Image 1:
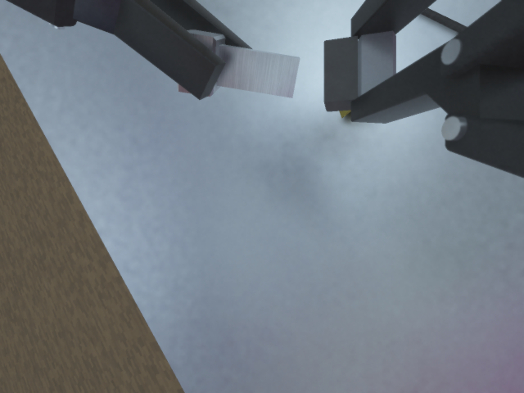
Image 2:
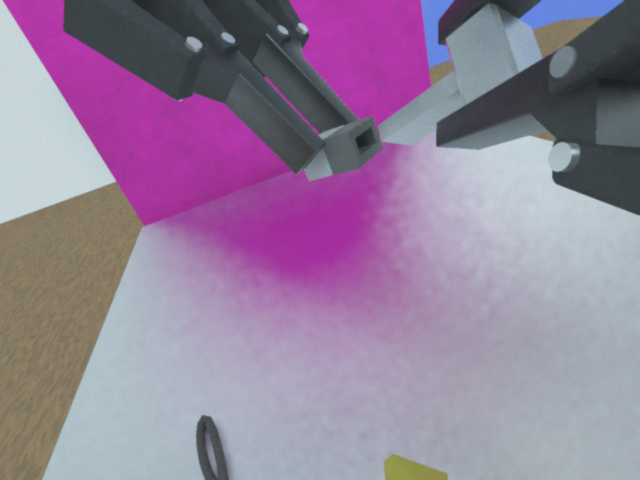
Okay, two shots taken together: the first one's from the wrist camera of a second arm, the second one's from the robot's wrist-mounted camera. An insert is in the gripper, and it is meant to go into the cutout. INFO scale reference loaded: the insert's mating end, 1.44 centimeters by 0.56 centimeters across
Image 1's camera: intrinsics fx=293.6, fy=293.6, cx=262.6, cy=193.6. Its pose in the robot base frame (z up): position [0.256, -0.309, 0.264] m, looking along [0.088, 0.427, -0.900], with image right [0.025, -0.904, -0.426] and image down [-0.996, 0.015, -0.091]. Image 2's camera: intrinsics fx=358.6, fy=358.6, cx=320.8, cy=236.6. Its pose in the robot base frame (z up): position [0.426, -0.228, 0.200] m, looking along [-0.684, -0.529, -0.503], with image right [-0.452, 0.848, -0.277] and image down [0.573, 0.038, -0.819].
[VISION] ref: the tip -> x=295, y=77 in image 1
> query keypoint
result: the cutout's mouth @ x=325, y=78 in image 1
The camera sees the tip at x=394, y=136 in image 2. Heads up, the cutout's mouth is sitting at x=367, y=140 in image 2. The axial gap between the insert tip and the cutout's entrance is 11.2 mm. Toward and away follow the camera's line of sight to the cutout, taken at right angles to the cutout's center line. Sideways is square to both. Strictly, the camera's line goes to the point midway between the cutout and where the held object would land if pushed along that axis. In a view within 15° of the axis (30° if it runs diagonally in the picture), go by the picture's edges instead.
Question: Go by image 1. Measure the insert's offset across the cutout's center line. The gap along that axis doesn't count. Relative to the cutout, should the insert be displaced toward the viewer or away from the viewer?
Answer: Toward the viewer
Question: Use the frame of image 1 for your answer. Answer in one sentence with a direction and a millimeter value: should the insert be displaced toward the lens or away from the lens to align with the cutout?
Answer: It should be displaced 1.4 mm toward the lens.
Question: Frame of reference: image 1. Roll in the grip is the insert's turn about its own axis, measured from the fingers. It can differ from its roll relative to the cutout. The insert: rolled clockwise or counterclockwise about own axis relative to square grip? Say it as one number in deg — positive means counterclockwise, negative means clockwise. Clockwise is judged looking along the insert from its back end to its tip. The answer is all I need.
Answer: 4
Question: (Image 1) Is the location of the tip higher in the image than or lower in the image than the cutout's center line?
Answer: higher
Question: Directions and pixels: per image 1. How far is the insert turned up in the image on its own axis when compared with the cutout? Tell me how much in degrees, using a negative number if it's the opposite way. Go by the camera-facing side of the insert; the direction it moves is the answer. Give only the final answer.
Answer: -29
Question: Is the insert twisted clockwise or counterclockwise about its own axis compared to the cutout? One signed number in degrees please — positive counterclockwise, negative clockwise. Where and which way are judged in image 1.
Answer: -29
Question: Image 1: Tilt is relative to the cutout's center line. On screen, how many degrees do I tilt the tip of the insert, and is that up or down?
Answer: 15°, up
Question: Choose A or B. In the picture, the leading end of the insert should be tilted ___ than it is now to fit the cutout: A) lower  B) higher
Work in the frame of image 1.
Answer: B
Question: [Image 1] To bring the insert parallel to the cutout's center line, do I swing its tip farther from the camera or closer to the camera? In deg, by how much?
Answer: 13° closer
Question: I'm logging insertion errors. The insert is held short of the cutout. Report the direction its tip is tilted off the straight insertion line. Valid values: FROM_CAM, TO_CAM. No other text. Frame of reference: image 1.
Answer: FROM_CAM
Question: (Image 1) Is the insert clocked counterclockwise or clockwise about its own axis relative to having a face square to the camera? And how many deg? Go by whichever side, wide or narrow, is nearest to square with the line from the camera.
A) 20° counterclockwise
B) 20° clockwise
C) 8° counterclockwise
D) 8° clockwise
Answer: D
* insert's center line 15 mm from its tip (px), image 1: x=258, y=71
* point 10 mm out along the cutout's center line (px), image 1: x=298, y=81
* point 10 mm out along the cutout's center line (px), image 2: x=392, y=133
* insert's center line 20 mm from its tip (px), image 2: x=443, y=103
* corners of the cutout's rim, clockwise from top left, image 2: x=355, y=138, x=372, y=126, x=377, y=142, x=361, y=155
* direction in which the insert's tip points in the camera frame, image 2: [-0.57, 0.26, 0.78]
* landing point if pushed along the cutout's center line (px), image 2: x=365, y=144
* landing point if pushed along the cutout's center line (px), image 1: x=325, y=74
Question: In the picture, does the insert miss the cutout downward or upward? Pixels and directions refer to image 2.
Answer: It misses downward in the picture.
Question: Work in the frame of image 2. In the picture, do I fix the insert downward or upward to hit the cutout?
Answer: Fix it upward in the picture.
